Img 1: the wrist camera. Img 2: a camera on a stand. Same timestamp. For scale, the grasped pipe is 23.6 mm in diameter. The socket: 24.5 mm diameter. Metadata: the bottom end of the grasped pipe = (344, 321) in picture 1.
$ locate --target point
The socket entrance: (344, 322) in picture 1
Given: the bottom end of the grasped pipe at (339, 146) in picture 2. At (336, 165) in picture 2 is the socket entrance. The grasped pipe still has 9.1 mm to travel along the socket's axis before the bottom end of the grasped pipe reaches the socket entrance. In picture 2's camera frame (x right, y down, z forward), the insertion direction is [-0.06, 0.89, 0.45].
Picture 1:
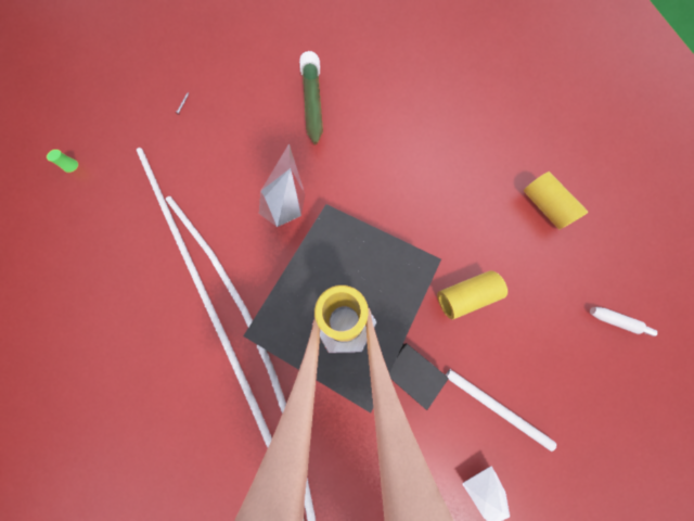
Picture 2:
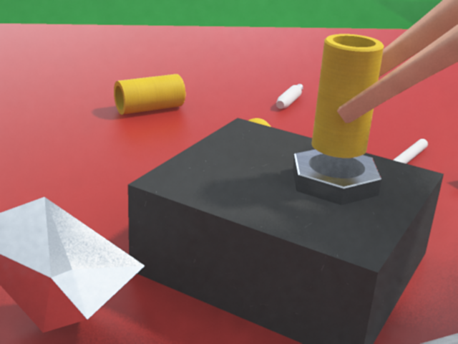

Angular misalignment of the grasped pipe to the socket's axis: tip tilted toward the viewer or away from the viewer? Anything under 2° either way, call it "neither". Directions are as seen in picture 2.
neither
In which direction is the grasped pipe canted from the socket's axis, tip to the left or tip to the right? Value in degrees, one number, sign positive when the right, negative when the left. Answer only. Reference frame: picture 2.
0
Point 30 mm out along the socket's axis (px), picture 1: (342, 317)
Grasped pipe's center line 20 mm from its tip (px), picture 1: (343, 317)
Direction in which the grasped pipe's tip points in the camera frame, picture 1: [0.02, 0.30, 0.95]
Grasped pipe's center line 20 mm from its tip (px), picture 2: (345, 102)
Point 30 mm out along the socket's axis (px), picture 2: (346, 100)
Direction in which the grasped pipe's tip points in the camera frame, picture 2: [-0.06, 0.89, 0.45]
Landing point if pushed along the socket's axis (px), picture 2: (336, 165)
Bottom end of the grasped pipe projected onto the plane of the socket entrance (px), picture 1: (344, 322)
